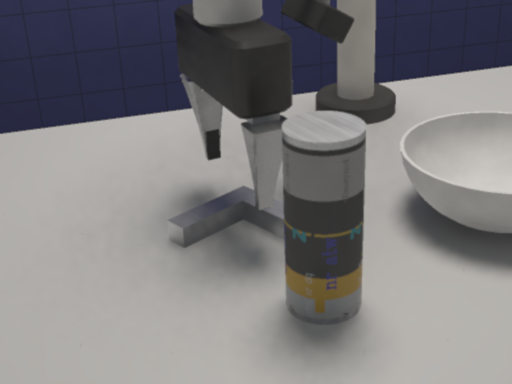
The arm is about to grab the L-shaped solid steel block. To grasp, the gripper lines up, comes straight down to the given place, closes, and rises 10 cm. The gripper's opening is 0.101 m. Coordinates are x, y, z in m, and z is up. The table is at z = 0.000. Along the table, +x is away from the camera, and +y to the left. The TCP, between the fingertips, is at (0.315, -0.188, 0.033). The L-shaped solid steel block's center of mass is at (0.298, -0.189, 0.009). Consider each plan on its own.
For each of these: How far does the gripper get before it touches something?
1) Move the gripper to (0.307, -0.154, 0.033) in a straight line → All the way
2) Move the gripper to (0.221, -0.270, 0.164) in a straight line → About 0.085 m
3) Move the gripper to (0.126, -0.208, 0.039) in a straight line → About 0.045 m
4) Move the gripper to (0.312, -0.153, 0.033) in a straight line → All the way
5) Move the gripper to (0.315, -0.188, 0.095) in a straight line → All the way
